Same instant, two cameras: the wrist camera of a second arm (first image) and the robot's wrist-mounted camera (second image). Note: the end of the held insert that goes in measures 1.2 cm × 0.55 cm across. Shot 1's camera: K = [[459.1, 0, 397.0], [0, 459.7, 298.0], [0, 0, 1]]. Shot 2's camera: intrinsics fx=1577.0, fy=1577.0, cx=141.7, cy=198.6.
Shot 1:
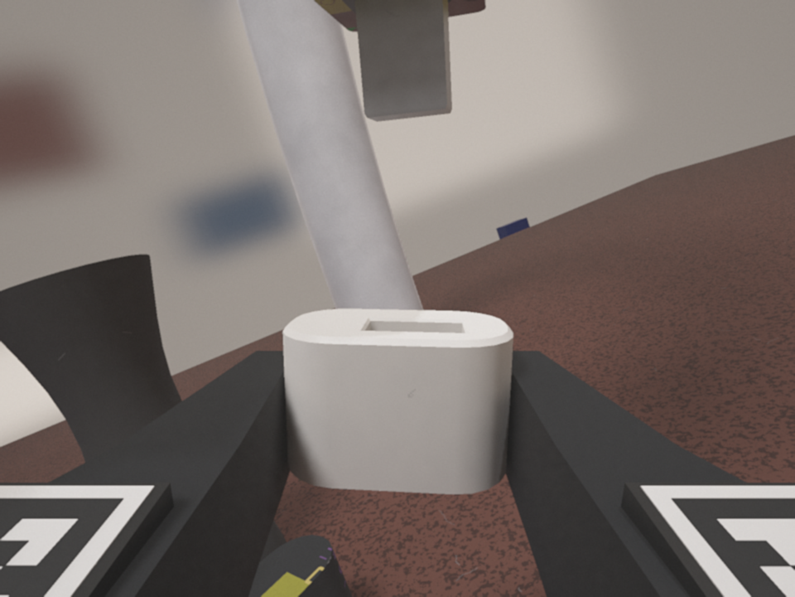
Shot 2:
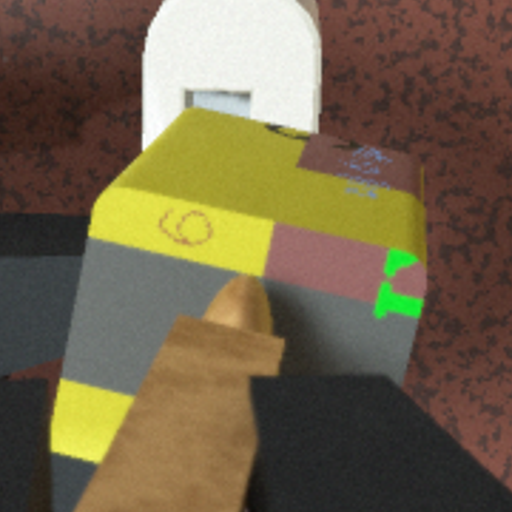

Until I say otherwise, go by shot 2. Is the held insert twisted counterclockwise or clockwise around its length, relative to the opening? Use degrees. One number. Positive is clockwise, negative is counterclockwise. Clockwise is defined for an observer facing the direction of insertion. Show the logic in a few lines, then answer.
Across its tip, its midline runs from (258, 215) to (315, 228)
Matched to the opening, that would run from (257, 220) to (315, 223)
So it's rolled about 10° clockwise
Answer: 10
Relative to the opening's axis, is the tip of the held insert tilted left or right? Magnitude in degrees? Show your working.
Tip at (286, 221)
50 mm back along its center line: (222, 402)
If it were straight, that would be at (278, 466)
The difference has a component of 57.8 px left
At about 16.97 px/mm, that's 57.8 / 16.97 = 3.4 mm
Its back end leans asin(3.4 / 50) = 4° that way, so its tip points right
Answer: Right, 4 deg
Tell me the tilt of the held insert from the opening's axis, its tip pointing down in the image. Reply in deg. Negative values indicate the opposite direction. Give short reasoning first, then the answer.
Tip at (286, 221)
50 mm back along its center line: (222, 402)
If it were straight, that would be at (278, 466)
The difference has a component of 59.8 px up in the image
At about 15.57 px/mm, that's 59.8 / 15.57 = 3.8 mm
Its back end leans asin(3.8 / 50) = 4° that way, so its tip points down in the image
Answer: 4
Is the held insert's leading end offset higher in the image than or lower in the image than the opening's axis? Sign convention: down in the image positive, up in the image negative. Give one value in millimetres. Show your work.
Tip at (286, 221), opening at (216, 153)
Gap along the axis ≈ 29.5 mm
Pushed straight in, it lands at (289, 142)
Its miss has a component of 13.3 px up in the image
Scale that way ≈ 9.0 px/mm
Offset = 13.3 / 9.0 = 1.5 mm
Answer: -1.5
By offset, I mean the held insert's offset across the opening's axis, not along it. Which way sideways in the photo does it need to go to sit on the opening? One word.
left
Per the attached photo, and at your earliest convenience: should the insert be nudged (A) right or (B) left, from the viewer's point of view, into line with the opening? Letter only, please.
B
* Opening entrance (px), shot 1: (415, 325)
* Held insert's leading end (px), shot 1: (409, 115)
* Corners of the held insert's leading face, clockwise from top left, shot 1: (366, 117), (445, 108), (450, 113), (377, 121)
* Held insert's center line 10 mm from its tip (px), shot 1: (404, 40)
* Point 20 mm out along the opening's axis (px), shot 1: (417, 178)
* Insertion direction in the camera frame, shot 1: [-0.01, 0.98, 0.18]
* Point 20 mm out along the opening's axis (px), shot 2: (205, 205)
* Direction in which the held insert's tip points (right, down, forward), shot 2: [0.16, -0.20, 0.97]
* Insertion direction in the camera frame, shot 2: [0.10, -0.28, 0.96]
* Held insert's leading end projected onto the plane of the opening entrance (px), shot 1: (406, 313)
